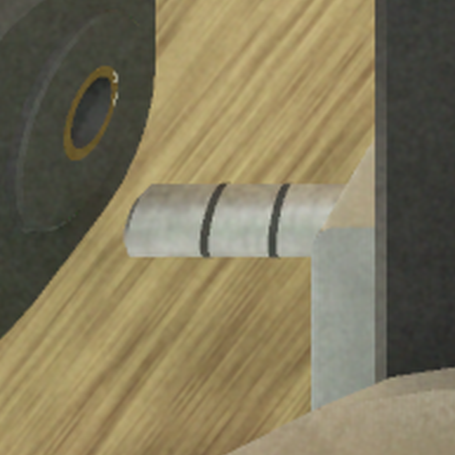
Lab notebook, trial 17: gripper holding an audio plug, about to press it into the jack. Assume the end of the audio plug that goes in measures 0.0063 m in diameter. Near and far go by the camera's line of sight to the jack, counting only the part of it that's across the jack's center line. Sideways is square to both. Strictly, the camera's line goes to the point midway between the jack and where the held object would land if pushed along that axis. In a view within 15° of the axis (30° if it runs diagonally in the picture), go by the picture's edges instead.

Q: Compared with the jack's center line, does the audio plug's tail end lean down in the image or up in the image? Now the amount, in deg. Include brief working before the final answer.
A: Tip at [135, 219]
20 mm back along its center line: [308, 219]
If it were straight, that would be at [308, 219]
The difference has a component of 0.0 px down in the image
At about 11.77 px/mm, that's 0.0 / 11.77 = 0.0 mm
Its tail end leans asin(0.0 / 20) = 0° that way
So: 0°
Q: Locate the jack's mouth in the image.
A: [92, 111]
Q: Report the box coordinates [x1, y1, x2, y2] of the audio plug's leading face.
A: [123, 194, 147, 245]
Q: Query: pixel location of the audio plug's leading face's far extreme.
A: [144, 217]
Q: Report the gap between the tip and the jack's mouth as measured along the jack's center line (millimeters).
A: 5.1 mm
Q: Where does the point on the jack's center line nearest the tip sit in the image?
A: [135, 111]
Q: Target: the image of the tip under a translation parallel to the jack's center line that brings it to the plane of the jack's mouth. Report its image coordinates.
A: [91, 219]
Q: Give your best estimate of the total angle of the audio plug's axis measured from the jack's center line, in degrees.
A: 0°
